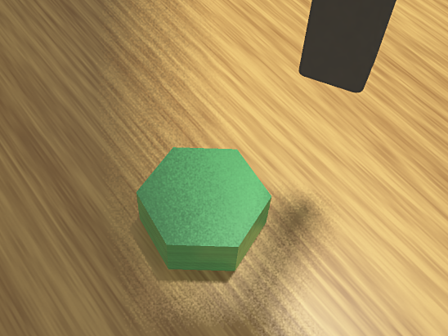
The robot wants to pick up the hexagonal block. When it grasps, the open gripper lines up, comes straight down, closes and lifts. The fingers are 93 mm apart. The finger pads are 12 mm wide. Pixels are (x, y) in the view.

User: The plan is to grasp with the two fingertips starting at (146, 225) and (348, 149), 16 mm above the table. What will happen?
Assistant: It's held firmly, and lifts cleanly.
